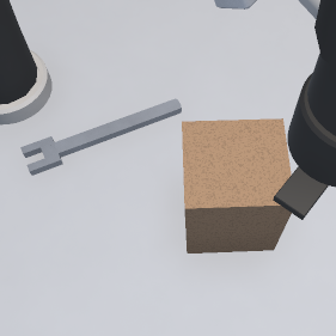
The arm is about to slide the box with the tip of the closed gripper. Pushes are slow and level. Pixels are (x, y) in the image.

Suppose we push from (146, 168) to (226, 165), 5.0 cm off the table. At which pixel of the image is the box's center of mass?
(231, 191)

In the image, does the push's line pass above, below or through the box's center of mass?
Above it

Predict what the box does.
It slides, and turns clockwise by about 40° (seen from above).
